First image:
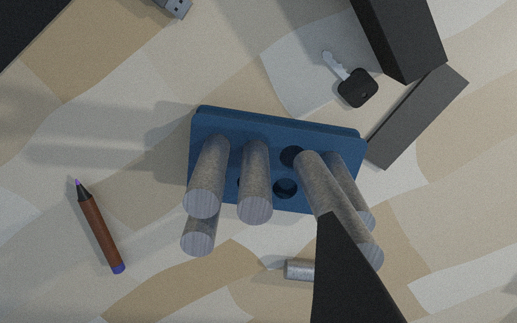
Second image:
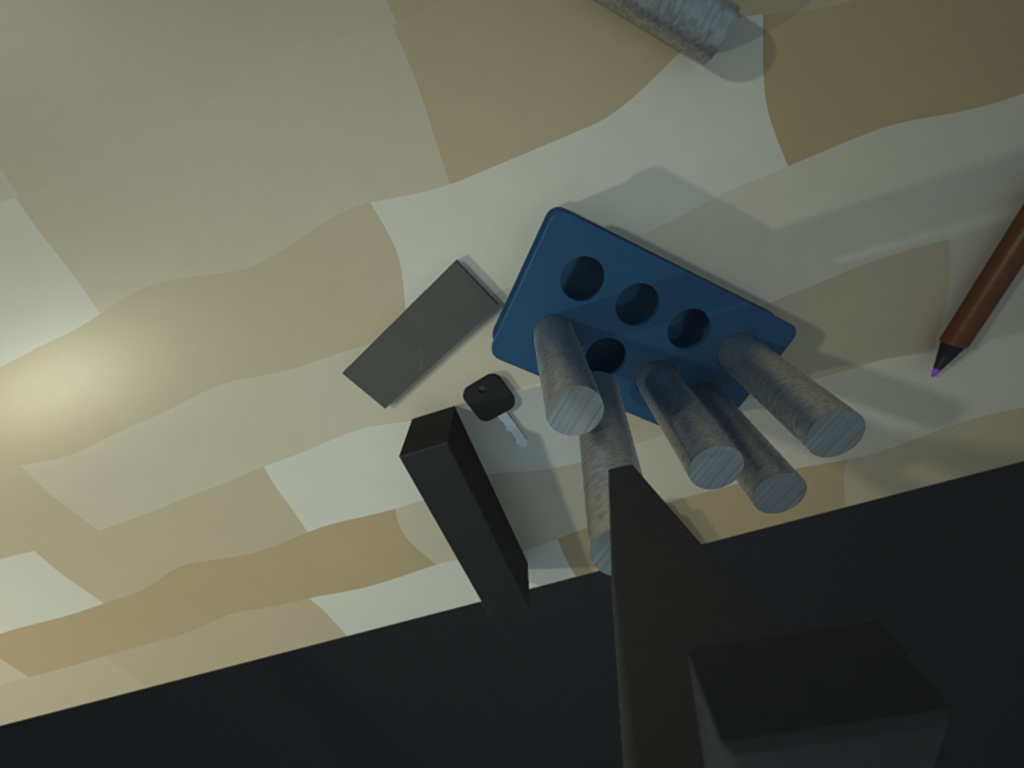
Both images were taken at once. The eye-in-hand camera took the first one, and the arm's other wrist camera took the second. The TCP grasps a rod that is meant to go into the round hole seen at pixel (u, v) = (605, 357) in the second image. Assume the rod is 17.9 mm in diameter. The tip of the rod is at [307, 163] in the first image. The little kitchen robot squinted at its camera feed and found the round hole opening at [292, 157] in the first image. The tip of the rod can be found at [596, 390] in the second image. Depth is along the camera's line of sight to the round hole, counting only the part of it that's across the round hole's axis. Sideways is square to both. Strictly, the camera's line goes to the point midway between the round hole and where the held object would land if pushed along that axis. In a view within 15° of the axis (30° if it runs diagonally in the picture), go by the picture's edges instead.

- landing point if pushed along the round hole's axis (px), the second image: [587, 368]
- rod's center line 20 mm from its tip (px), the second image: [601, 416]
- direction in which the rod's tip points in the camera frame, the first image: [-0.09, -0.43, 0.90]

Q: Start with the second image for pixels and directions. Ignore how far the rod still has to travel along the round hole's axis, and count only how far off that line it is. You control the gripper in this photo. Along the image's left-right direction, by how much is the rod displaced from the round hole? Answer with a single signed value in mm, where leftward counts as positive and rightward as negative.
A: +9.4 mm
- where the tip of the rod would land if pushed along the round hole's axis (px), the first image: [302, 148]
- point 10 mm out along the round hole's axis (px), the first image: [294, 164]
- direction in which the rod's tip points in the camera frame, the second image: [0.09, -0.49, 0.87]

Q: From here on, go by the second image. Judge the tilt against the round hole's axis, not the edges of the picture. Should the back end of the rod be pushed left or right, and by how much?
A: Right, 5°

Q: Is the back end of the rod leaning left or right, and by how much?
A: Left, 5°
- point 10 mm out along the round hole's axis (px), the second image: [610, 366]
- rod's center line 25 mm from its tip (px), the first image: [317, 182]

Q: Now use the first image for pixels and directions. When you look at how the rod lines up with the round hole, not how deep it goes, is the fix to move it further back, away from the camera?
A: Yes

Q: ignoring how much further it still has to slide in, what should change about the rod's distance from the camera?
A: make it farther

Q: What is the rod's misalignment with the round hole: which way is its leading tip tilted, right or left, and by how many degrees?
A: Left, 5 degrees

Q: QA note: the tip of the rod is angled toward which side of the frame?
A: Left
